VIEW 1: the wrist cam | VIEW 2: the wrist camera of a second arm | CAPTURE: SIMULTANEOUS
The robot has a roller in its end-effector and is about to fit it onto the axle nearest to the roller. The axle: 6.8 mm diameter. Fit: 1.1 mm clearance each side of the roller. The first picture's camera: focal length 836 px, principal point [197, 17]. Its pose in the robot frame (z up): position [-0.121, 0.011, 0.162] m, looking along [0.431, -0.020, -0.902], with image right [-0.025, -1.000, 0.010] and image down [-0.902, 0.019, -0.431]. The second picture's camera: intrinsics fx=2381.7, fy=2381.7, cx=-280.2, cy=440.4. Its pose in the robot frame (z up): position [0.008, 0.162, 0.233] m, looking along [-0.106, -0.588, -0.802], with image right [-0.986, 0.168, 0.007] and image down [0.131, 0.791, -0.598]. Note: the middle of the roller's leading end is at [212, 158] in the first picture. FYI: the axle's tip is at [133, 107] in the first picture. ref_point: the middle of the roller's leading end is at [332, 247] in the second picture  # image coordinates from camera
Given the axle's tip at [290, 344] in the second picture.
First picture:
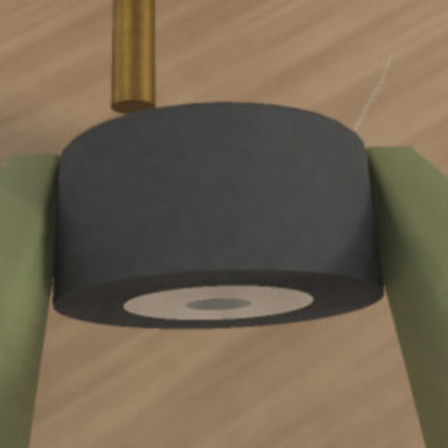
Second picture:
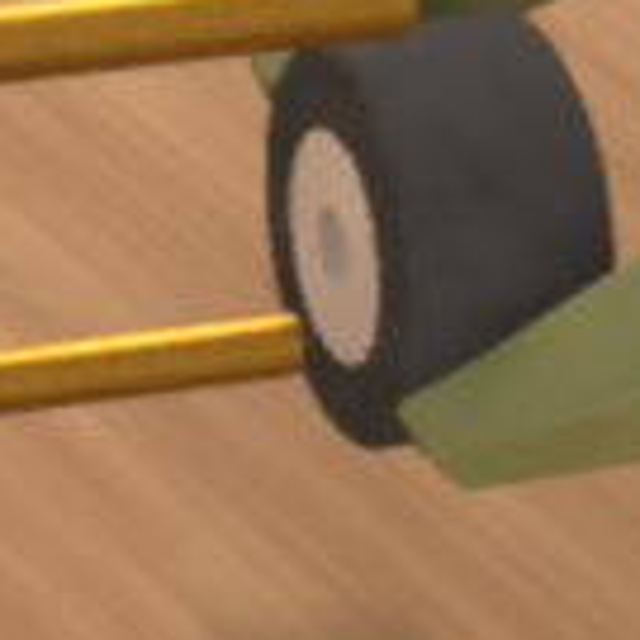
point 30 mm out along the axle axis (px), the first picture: [131, 315]
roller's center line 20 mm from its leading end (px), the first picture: [218, 299]
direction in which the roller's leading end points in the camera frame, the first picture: [-0.03, -0.88, 0.48]
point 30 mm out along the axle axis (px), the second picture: [565, 307]
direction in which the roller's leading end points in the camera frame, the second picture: [-0.98, 0.17, -0.07]
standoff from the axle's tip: 8 mm
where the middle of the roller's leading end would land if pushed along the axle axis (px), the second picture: [257, 257]
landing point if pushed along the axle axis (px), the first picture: [210, 104]

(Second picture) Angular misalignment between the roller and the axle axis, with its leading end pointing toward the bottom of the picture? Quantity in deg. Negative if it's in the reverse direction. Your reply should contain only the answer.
+2

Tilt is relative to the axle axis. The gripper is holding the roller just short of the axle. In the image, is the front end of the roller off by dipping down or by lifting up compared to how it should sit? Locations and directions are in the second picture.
down

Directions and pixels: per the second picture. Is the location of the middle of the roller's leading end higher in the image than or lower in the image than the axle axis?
higher

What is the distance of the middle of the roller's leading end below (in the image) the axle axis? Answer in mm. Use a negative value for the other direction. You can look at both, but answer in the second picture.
-10

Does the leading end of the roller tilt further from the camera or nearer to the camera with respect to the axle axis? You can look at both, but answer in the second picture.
further

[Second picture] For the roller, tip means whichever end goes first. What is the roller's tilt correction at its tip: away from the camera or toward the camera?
The tip needs 2° toward the camera.

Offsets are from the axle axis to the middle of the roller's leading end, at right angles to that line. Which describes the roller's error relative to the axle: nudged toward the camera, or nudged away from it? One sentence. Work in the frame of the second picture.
It's nudged away from the camera.
